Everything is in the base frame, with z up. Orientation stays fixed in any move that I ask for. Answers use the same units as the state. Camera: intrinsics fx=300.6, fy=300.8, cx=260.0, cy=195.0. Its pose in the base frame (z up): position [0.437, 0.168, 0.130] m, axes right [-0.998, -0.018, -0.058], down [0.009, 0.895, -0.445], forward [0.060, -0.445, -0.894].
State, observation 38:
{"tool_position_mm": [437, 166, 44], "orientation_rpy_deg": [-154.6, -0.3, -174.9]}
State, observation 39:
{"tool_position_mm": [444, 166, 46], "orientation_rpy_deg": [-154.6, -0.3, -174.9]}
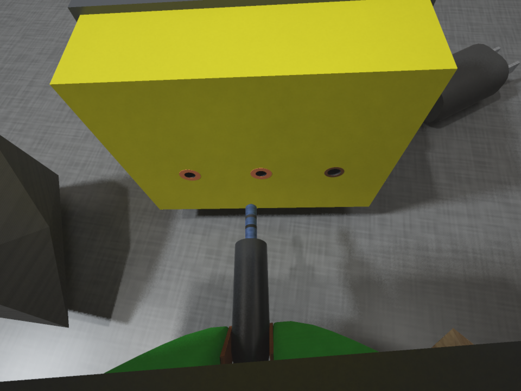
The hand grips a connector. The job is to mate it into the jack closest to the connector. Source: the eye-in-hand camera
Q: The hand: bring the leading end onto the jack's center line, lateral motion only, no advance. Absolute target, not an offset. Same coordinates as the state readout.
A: [441, 166, 46]
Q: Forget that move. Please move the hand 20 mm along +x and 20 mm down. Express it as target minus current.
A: [20, 0, -20]
